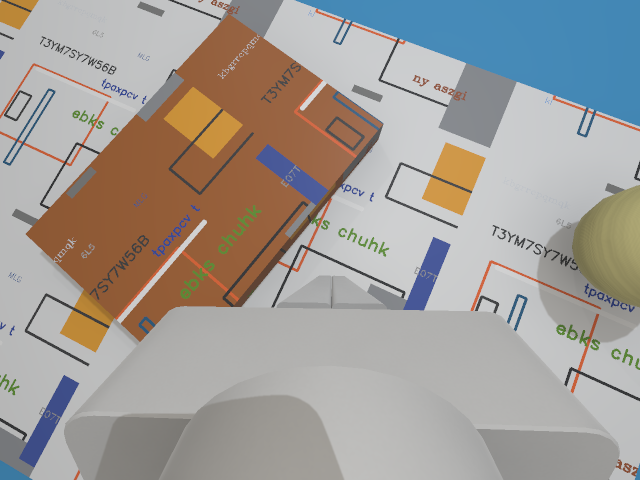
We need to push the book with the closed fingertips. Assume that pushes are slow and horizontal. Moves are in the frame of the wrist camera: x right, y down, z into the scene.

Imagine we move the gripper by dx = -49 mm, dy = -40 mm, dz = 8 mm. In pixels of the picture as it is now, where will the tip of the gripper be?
(247, 212)

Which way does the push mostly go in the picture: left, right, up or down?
left

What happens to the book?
It slides along with almost no turn.

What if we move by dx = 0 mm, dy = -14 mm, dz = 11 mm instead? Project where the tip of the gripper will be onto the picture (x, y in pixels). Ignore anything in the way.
(330, 255)
